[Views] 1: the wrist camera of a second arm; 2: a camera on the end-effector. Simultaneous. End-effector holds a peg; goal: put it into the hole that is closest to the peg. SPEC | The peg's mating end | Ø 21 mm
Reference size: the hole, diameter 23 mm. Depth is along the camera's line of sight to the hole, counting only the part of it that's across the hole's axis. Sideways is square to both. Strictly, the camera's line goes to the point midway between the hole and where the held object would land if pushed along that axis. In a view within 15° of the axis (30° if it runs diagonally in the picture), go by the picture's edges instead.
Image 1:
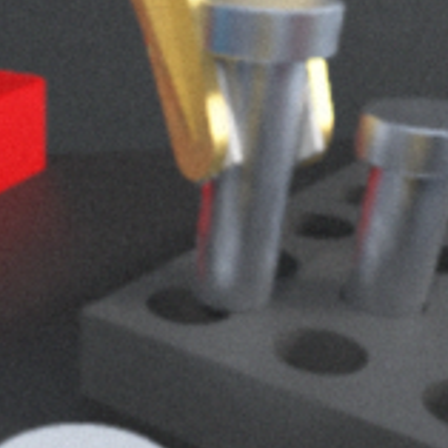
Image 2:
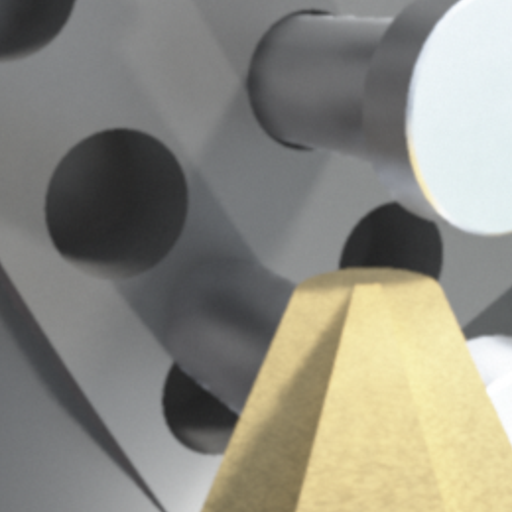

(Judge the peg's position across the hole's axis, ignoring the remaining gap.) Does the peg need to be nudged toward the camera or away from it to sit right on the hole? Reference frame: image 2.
Away from it

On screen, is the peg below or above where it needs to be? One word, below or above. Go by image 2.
above
